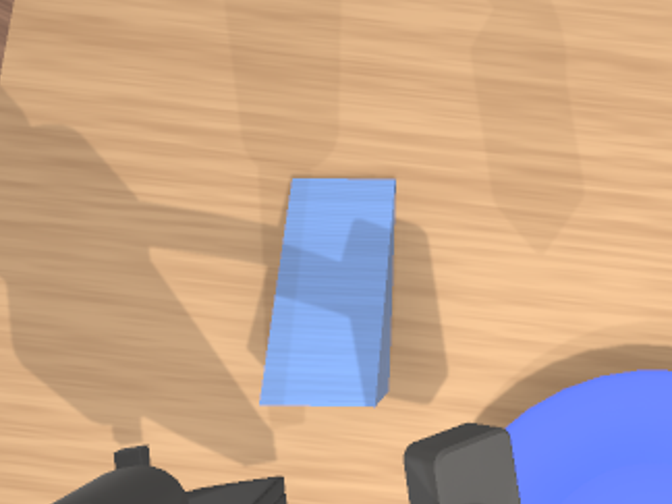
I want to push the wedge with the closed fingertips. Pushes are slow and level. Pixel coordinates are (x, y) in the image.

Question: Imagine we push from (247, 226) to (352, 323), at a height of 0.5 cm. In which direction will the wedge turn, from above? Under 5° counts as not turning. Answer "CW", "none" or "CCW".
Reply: CW
